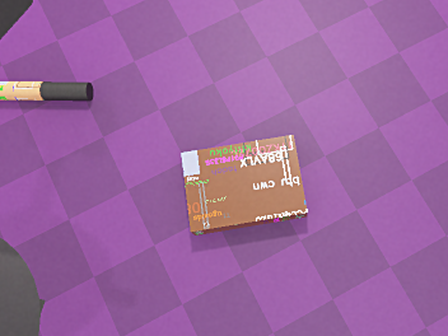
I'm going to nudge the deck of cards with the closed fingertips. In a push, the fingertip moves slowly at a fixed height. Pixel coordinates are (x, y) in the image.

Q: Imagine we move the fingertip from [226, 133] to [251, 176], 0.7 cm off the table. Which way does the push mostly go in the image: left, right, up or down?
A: down

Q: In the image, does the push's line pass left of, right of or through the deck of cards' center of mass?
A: Right of it

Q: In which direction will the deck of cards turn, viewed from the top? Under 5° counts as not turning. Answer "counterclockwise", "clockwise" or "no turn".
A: clockwise
